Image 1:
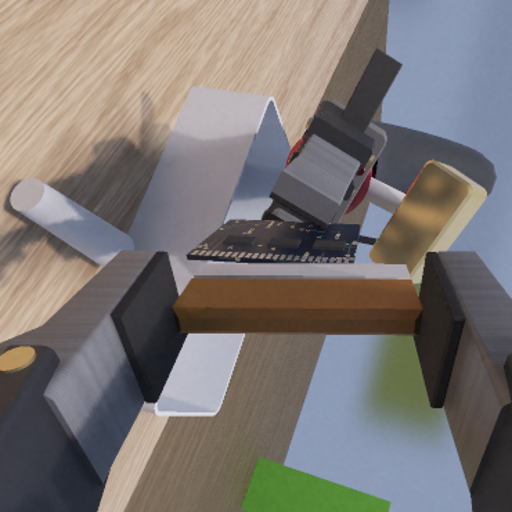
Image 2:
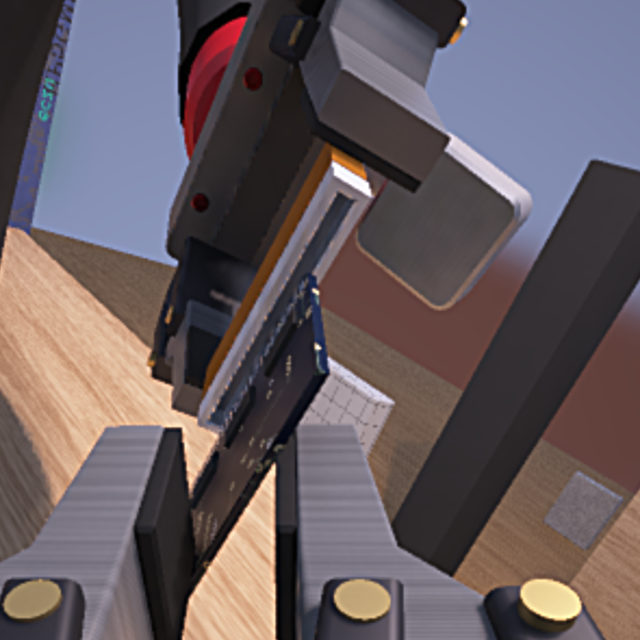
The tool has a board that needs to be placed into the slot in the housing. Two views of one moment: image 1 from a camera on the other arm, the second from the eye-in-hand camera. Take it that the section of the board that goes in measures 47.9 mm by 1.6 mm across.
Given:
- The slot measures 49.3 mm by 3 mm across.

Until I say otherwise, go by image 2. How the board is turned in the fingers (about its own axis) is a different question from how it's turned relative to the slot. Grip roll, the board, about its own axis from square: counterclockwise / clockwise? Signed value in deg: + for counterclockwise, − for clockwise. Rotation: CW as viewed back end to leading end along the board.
-29
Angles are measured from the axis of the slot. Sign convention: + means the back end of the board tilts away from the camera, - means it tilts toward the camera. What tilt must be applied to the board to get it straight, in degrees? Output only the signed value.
+7
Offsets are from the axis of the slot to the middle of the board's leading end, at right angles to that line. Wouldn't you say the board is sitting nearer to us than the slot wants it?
No
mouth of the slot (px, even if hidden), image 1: [303, 275]
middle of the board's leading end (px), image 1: [267, 262]
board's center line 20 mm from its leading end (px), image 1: [283, 239]
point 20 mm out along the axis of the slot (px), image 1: [307, 246]
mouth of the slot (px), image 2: [271, 326]
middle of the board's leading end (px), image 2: [245, 394]
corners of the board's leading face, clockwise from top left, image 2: [306, 274], [314, 278], [197, 490], [190, 486]
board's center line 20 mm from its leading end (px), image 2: [239, 451]
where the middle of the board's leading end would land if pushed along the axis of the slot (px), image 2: [248, 372]
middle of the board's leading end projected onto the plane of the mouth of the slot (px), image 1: [263, 273]
